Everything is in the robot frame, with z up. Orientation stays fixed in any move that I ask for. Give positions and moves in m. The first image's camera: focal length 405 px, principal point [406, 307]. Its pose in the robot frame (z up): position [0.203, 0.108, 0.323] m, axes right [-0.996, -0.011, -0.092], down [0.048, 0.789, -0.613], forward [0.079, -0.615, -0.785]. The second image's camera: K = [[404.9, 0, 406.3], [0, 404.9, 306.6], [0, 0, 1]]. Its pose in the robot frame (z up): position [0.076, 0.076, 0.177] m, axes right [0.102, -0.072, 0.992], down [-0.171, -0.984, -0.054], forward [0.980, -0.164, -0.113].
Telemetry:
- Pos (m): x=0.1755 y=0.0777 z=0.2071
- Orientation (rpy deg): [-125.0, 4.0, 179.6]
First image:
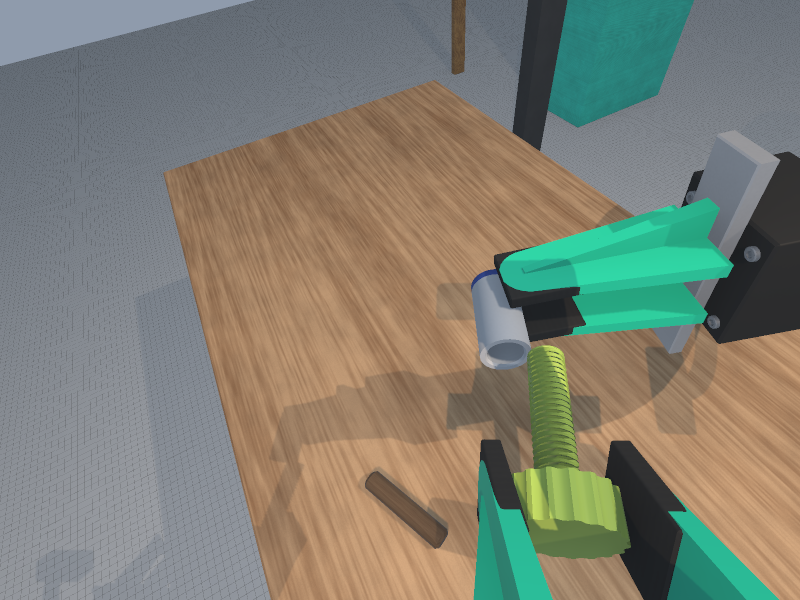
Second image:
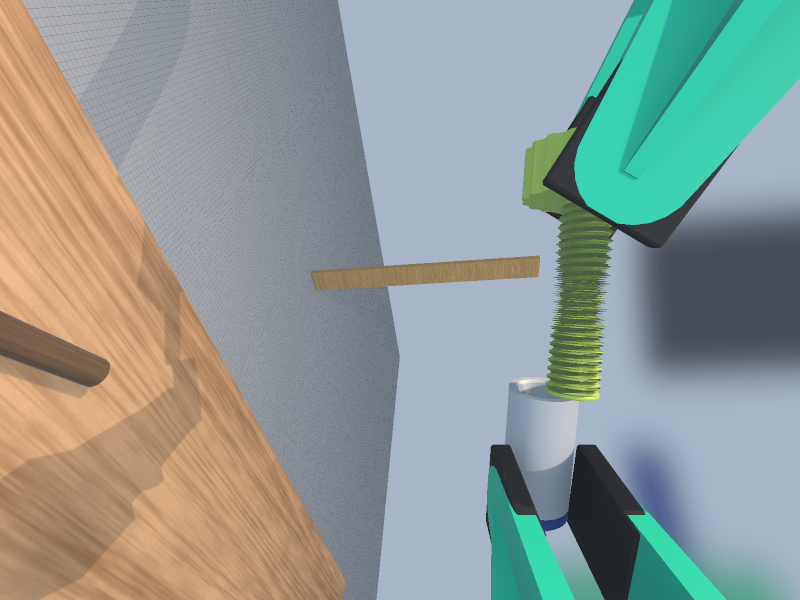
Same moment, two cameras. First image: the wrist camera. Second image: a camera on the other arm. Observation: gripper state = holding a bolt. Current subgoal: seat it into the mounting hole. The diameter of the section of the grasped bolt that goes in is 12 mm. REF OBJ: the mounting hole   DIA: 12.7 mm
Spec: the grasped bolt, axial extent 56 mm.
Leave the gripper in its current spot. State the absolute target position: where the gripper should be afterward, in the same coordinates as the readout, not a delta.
x=0.1755 y=0.0777 z=0.2071
